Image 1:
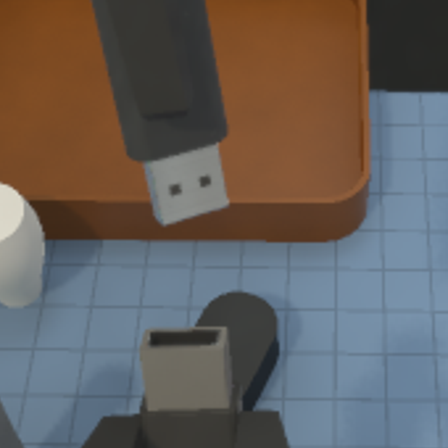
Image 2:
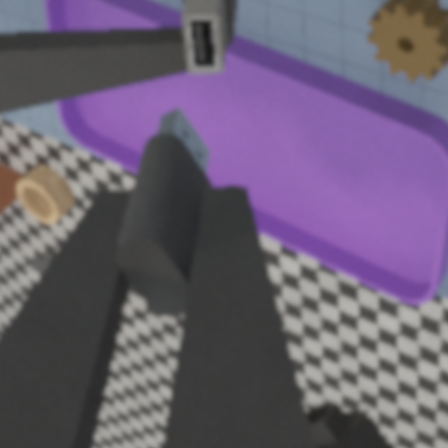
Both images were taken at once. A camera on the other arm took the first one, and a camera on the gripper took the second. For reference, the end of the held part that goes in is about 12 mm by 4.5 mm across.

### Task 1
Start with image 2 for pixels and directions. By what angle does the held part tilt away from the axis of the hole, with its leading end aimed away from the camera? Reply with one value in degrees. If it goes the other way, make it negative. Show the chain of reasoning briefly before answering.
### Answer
If it were straight, the held part would be seen about 38° from end-on
It's seen about 33° from end-on
Its back end leans 38 - 33 = 5° toward the camera, so its leading end points away from the camera
=> 5

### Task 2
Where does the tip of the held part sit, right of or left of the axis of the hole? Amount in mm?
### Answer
0.9 mm left

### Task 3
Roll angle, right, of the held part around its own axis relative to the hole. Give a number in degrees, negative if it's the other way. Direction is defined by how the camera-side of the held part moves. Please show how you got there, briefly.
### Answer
Across its leading end, its midline runs from (175, 137) to (195, 128)
Matched to the hole, that would run from (174, 133) to (197, 132)
So it's rolled about 26° left
=> -26

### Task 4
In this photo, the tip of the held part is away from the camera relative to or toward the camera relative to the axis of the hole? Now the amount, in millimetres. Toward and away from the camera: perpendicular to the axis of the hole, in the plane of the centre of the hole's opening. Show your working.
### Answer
Image 2: leading end at (185, 133), hole at (203, 44)
Image 1: leading end at (192, 212), hole at (183, 338)
Let g be the gap along the axis, d the offset away from image 2's camera, and s the offset to the right in image 2
s ≈ -0.9 mm
In image 2 it looks 17.9 mm out along the axis: 0.54 g + 0.84 d = 17.9
In image 1 it looks 21.2 mm out along the axis: 0.86 g - 0.2 d + 0.47 s = 21.2
Solving: g = 26.2 mm, d = 4.5 mm
=> 4.5 mm away

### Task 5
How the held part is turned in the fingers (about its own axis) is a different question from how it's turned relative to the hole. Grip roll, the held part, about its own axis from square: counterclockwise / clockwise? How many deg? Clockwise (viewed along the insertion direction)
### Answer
26° counterclockwise
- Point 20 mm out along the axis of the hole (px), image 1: (172, 240)
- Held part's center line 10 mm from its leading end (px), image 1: (181, 157)
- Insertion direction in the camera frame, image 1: [0.03, 0.90, 0.44]
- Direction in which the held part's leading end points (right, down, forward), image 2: [0.01, -0.42, 0.91]
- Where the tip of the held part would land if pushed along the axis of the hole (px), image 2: (196, 60)
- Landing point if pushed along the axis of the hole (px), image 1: (205, 342)
